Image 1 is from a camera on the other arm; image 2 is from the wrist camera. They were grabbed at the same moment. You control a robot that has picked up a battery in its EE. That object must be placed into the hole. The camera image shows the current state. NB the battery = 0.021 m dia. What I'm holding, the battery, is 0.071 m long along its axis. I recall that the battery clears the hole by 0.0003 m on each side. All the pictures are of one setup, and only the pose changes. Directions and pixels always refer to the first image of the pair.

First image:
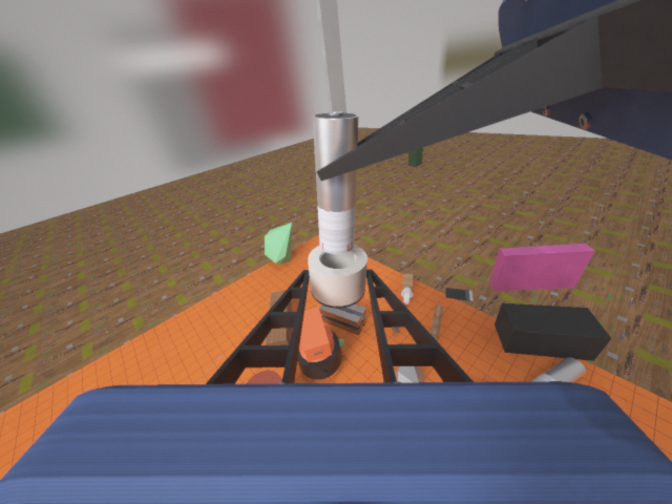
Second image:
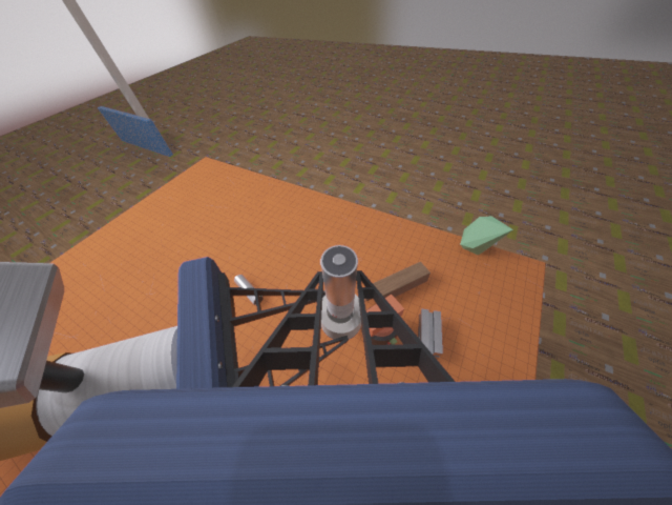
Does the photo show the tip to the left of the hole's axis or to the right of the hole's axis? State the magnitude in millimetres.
Left, 0.2 mm

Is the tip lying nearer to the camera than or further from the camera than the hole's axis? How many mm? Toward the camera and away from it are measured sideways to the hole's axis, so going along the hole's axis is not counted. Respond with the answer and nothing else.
Further, 0.1 mm
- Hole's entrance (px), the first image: (337, 257)
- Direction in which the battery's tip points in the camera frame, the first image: [0.01, 0.83, 0.56]

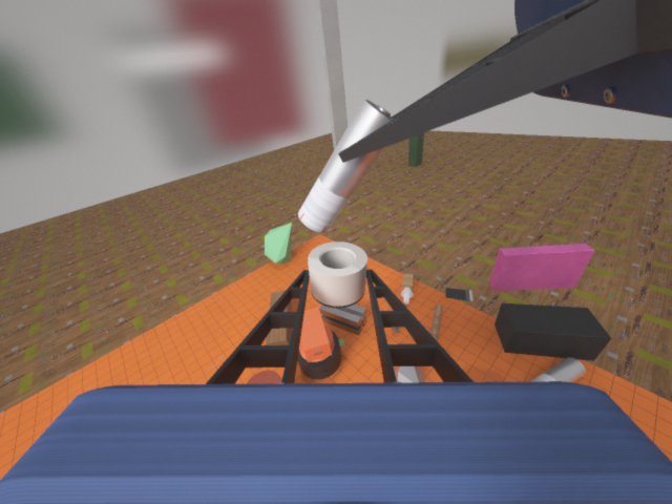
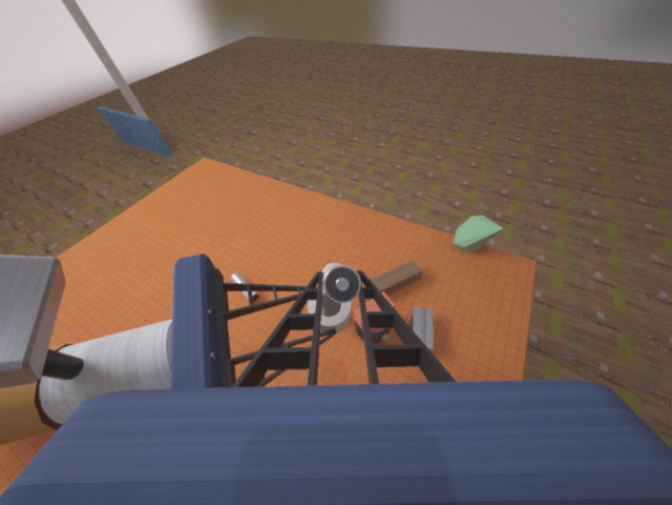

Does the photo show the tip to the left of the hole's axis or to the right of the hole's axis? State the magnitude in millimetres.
Left, 14.1 mm

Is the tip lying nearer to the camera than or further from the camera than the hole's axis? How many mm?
Further, 11.1 mm
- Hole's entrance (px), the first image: (337, 257)
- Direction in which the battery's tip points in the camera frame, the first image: [-0.51, 0.67, 0.54]

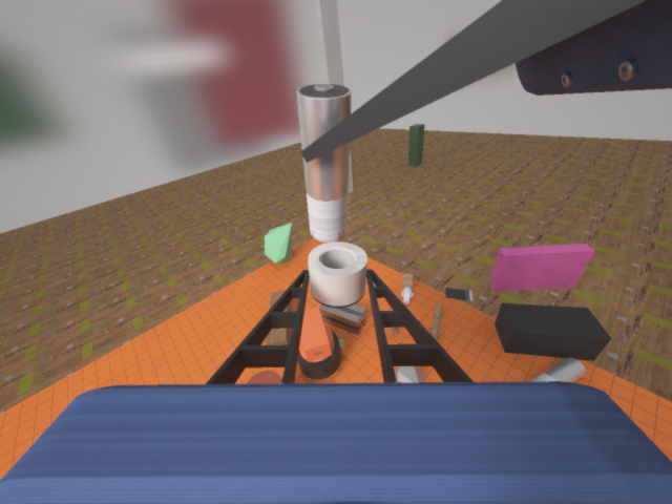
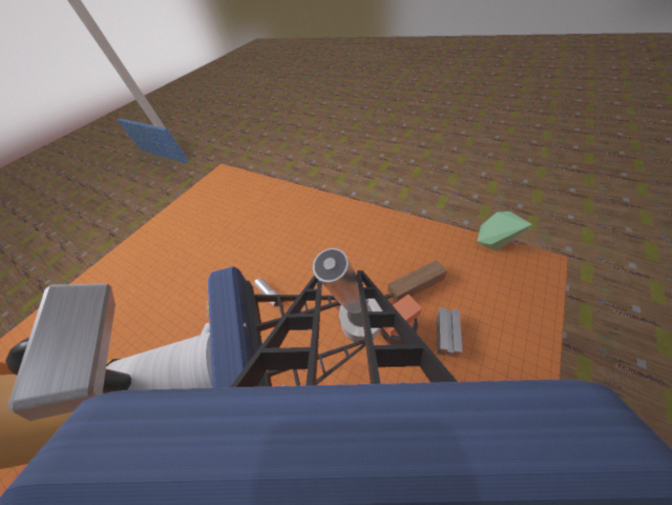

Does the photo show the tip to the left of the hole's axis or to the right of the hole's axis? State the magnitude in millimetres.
Left, 5.2 mm

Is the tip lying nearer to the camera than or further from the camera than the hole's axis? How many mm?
Nearer, 2.2 mm
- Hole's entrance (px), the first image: (337, 257)
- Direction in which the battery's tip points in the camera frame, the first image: [0.00, 0.70, 0.71]

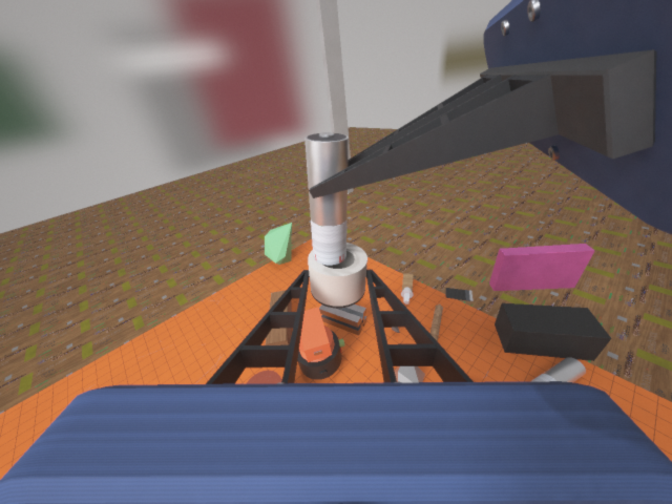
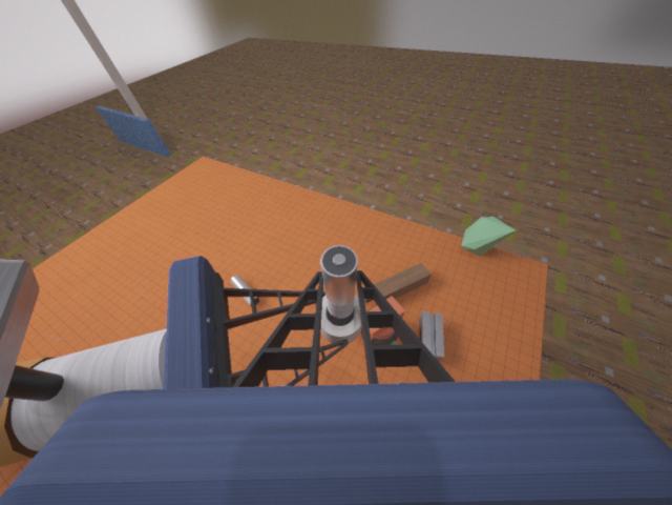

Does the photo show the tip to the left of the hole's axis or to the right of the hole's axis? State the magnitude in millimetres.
Left, 4.9 mm

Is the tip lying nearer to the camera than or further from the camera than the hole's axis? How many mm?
Further, 2.0 mm
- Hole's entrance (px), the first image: (337, 257)
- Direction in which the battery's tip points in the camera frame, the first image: [0.01, 0.82, 0.57]

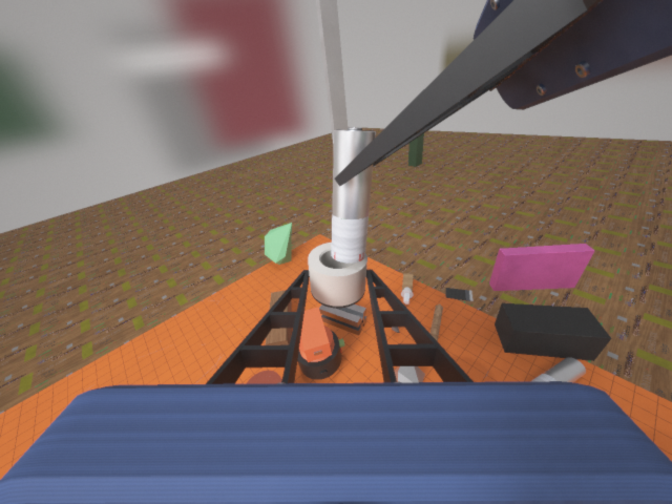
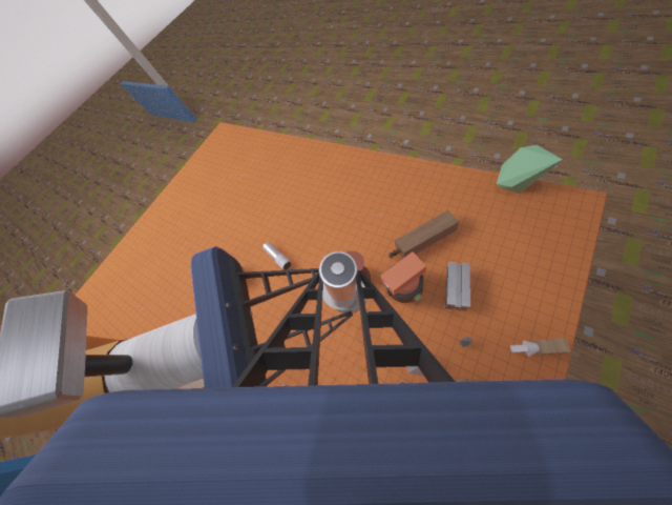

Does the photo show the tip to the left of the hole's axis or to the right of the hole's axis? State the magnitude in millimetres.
Right, 6.6 mm

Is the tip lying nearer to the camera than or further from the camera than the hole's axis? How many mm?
Nearer, 1.4 mm
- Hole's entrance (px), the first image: (337, 257)
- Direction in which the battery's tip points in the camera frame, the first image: [-0.03, 0.90, 0.43]
